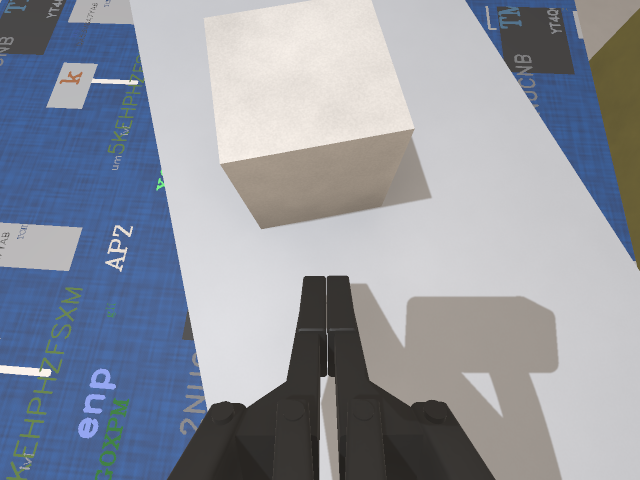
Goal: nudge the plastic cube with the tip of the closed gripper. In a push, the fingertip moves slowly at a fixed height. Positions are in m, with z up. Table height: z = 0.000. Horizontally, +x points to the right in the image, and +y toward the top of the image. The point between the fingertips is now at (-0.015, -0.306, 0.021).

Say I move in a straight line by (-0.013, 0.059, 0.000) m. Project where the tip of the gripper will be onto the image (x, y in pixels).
(298, 167)

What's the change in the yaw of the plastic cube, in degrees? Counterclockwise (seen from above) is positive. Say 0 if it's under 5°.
-12

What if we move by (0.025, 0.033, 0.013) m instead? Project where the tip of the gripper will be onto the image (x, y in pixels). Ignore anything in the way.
(389, 208)
